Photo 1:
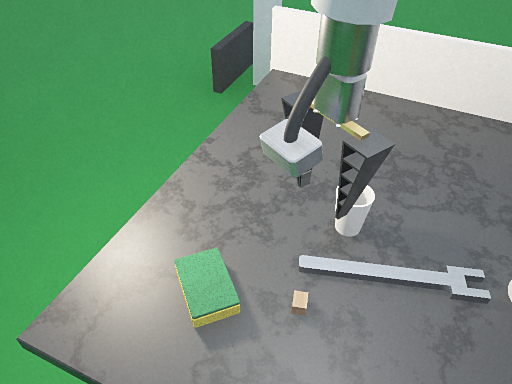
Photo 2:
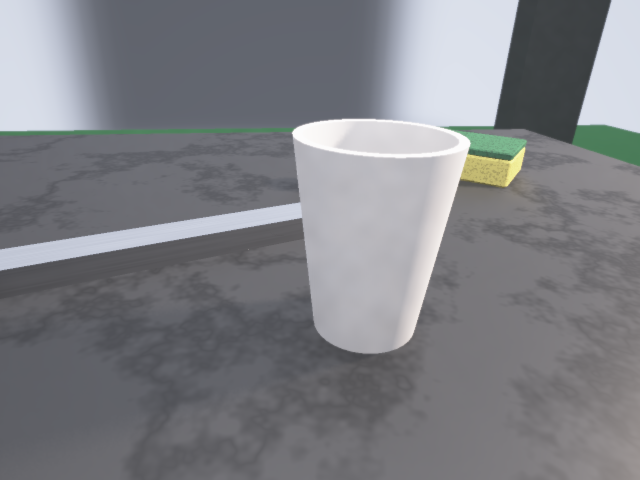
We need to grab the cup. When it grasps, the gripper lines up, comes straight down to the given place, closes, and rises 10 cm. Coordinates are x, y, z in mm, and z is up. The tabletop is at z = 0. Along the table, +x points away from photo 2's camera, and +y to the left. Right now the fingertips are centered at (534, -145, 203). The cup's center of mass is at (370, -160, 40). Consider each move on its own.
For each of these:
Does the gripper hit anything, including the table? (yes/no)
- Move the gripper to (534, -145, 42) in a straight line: no
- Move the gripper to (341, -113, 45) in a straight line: yes
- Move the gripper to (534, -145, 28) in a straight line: no
